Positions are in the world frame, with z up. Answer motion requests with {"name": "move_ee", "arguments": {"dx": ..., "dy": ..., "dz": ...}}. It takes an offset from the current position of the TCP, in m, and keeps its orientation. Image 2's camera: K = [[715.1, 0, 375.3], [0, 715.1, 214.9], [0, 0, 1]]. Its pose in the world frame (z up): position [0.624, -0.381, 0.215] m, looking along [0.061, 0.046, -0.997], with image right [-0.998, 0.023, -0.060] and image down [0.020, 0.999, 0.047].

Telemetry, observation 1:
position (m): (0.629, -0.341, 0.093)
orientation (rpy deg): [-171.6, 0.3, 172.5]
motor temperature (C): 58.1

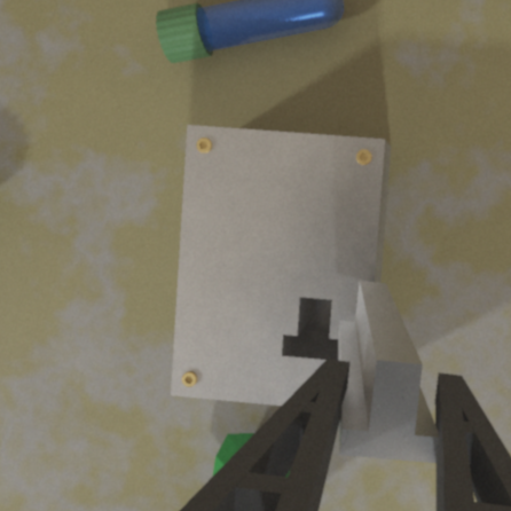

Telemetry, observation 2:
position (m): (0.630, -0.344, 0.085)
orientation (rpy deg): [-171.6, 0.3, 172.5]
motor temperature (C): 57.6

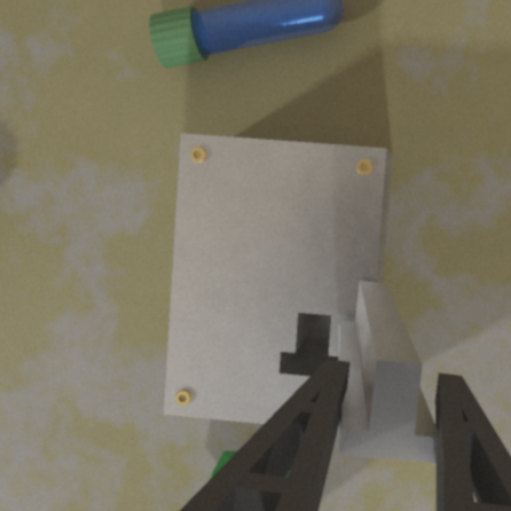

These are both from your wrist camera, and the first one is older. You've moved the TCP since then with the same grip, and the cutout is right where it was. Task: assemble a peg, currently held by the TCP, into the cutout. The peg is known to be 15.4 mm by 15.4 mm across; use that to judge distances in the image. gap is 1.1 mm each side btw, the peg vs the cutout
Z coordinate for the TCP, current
0.085 m
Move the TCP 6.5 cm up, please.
{"name": "move_ee", "arguments": {"dx": 0.000, "dy": 0.000, "dz": 0.065}}
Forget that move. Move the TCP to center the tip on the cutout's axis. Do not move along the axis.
{"name": "move_ee", "arguments": {"dx": 0.016, "dy": 0.010, "dz": 0.000}}
